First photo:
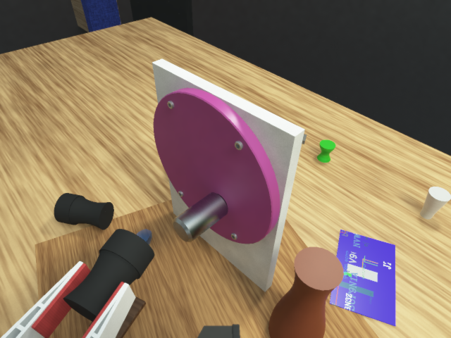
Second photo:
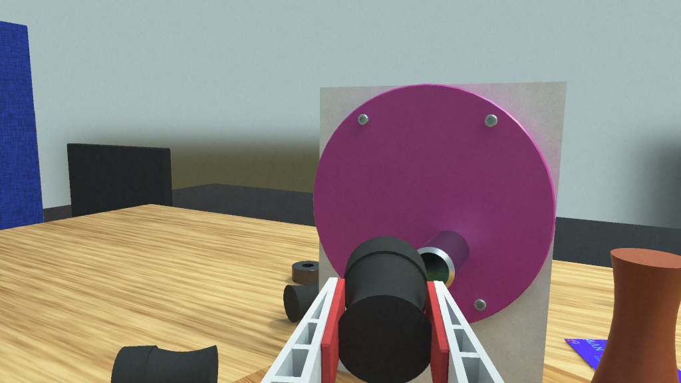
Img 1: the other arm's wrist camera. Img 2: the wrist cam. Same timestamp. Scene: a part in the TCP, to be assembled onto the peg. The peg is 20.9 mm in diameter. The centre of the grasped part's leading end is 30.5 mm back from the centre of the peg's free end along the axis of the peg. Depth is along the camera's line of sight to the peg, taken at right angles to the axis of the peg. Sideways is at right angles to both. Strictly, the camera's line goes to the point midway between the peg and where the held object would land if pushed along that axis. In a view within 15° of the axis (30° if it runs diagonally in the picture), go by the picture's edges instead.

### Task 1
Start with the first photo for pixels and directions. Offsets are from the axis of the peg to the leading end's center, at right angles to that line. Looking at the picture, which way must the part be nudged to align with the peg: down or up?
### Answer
Down

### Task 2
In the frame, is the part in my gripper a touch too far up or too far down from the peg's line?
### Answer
up

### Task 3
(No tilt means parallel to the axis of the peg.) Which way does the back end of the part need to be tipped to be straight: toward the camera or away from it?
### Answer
The back end needs to be tipped away from the camera.

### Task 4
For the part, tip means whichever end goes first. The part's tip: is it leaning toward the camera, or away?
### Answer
away

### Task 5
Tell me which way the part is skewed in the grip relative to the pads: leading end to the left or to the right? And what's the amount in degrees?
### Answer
0.0 degrees

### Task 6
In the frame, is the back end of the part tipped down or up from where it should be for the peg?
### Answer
down

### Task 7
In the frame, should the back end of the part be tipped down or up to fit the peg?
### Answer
up
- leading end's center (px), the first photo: [134, 243]
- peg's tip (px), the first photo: [180, 231]
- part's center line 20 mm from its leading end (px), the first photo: [115, 269]
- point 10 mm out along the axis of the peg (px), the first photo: [169, 240]
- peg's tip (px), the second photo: [429, 271]
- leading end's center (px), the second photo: [385, 274]
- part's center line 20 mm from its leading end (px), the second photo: [385, 296]
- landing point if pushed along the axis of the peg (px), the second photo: [408, 254]
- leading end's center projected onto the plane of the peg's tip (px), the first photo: [170, 218]

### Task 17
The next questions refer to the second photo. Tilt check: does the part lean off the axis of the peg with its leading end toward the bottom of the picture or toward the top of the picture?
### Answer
up
